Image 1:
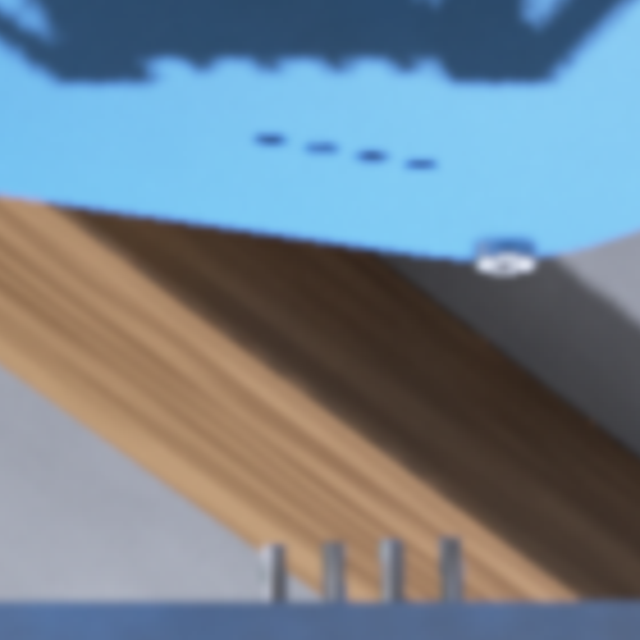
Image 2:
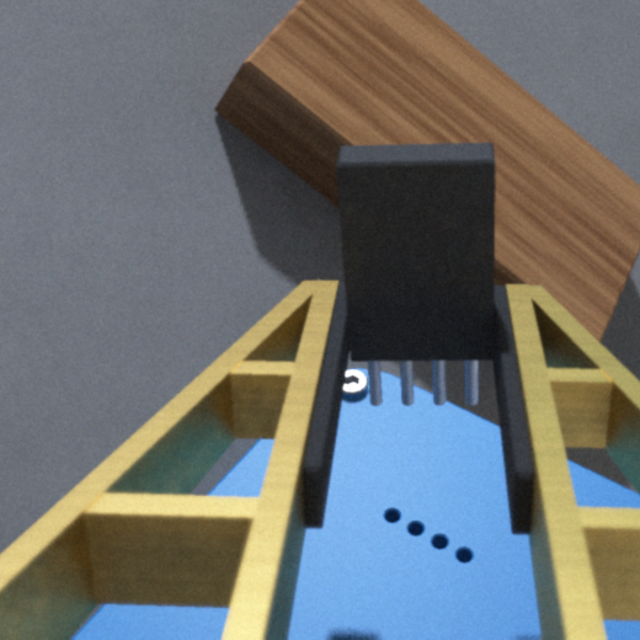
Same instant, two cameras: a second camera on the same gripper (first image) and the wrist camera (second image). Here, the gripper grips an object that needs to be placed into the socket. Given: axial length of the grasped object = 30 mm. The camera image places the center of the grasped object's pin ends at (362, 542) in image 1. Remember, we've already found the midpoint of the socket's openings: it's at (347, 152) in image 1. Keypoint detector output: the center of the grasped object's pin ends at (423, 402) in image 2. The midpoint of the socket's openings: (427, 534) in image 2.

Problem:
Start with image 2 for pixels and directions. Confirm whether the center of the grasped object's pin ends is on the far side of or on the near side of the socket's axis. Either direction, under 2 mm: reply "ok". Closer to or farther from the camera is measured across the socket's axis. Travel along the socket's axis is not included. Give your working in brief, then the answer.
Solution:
Image 2: leading end at (423, 402), socket at (427, 534)
Image 1: leading end at (362, 542), socket at (347, 152)
Let g be the gap along the axis, d the offset away from image 2's camera, and s the offset to the right in image 2
s ≈ -0.9 mm
In image 2 it looks 14.3 mm out along the axis: 0.56 g + 0.83 d + 0.01 s = 14.3
In image 1 it looks 22.9 mm out along the axis: 0.96 g + 0.27 d = 22.9
Solving: g = 23.5 mm, d = 1.4 mm
Answer: ok
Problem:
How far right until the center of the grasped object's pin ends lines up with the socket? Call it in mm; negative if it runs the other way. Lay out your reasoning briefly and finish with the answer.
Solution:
Leading end at (423, 402), socket at (427, 534)
Gap along the axis ≈ 23.4 mm
Pushed straight in, it lands at (420, 524)
Its miss has a component of 7.4 px left
Scale that way ≈ 8.02 px/mm
Offset = 7.4 / 8.02 = 0.9 mm
Answer: 0.9
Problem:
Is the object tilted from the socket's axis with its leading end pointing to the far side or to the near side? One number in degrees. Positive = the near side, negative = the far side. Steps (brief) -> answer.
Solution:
Leading end at (423, 402)
30 mm back along its center line: (415, 152)
If it were straight, that would be at (429, 186)
The difference has a component of 39.3 px to the far side
At about 6.47 px/mm, that's 39.3 / 6.47 = 6.1 mm
Its back end leans asin(6.1 / 30) = 12° that way, so its leading end points to the near side
Answer: 12
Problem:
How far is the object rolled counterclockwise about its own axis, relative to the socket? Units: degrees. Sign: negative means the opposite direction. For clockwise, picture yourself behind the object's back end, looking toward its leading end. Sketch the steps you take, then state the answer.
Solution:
Across its leading end, its midline runs from (370, 402) to (477, 401)
Matched to the socket, that would run from (379, 385) to (469, 418)
So it's rolled about 31° counterclockwise
Answer: 31
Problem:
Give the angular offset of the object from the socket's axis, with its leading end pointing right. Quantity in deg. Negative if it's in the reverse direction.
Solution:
3
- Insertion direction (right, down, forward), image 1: [0.00, -0.99, 0.12]
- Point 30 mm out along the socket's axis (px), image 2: (433, 372)
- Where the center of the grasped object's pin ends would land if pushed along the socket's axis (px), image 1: (362, 159)
